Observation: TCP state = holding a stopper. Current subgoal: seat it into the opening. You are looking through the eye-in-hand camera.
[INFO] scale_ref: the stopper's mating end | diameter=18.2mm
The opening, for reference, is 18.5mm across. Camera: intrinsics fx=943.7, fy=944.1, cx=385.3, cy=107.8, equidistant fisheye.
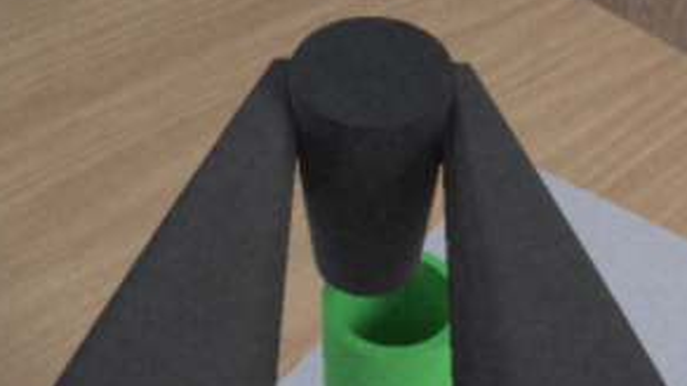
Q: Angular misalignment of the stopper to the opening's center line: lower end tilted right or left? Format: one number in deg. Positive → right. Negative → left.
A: -0.1

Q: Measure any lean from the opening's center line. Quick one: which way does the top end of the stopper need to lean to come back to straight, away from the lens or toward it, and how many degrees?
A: Away from the lens, 6.2°

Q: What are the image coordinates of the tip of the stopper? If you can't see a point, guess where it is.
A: (367, 253)

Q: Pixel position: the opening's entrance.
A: (395, 299)

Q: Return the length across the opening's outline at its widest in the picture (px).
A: 121

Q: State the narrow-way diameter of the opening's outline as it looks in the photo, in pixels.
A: 92

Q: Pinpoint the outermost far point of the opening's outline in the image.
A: (396, 254)

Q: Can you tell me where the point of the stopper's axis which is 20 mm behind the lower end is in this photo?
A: (369, 160)

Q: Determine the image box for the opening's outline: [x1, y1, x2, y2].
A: [334, 255, 455, 347]

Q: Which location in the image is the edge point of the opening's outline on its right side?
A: (455, 301)

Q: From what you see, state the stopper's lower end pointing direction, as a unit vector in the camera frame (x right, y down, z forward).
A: [-0.03, 0.71, 0.70]

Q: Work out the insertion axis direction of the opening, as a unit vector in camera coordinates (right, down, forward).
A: [-0.03, 0.78, 0.62]
